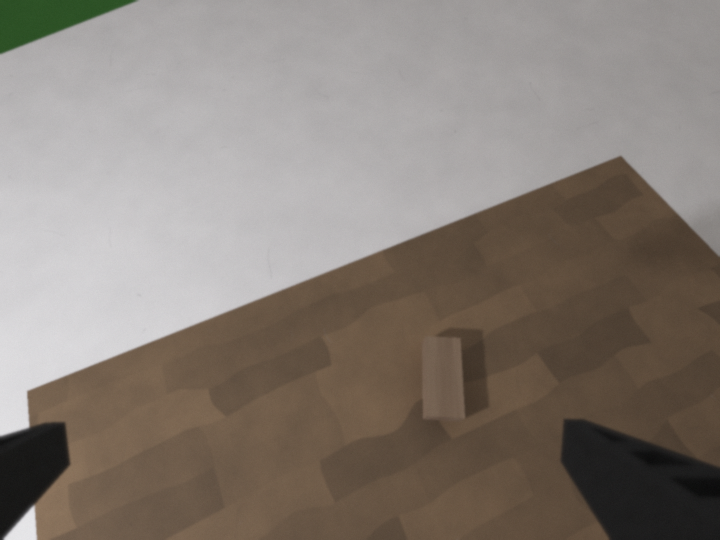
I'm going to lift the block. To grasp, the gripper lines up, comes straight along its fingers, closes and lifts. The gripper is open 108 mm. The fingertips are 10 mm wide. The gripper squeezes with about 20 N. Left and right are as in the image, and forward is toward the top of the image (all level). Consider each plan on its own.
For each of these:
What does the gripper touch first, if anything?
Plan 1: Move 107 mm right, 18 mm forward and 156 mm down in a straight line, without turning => Nothing
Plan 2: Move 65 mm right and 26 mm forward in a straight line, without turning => Nothing
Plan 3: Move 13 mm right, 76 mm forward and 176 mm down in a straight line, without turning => The block
